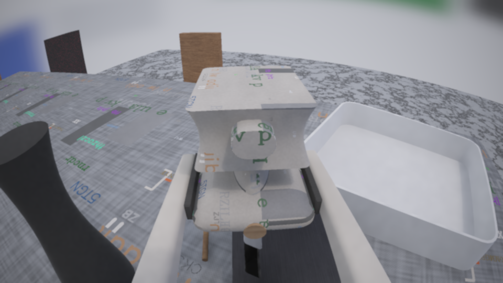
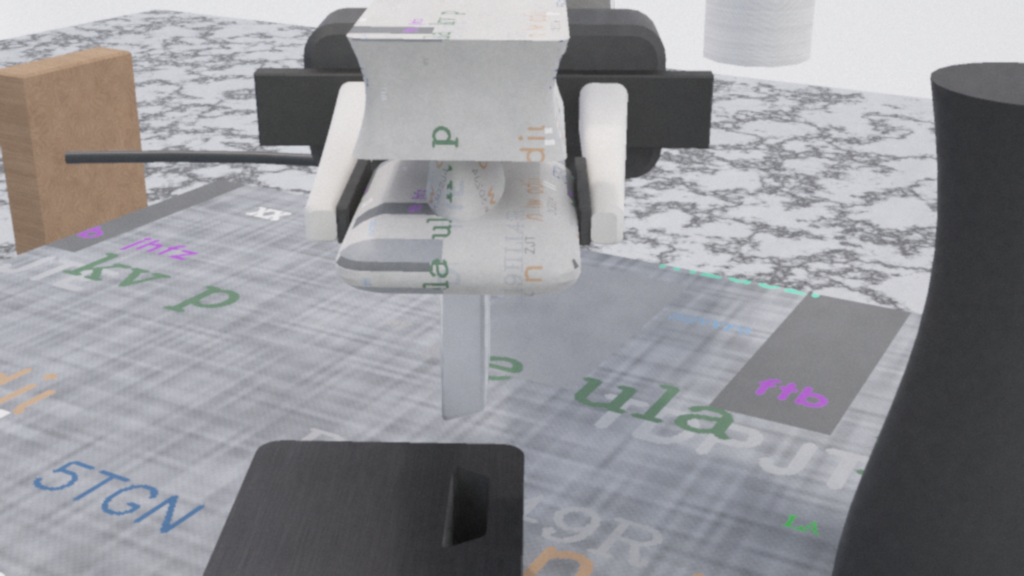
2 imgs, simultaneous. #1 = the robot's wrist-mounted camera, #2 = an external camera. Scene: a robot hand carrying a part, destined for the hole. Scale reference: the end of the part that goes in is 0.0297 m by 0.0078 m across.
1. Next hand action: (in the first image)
It's lined up and straight, so push it straight in.
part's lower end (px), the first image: [251, 225]
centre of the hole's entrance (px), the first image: [251, 255]
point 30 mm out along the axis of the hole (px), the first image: [251, 221]
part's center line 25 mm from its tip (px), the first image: [250, 187]
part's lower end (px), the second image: [467, 385]
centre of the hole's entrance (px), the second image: [468, 505]
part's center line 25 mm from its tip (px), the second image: [466, 264]
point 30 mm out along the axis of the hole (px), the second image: [467, 369]
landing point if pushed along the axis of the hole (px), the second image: [468, 505]
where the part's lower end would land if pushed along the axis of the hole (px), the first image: [251, 255]
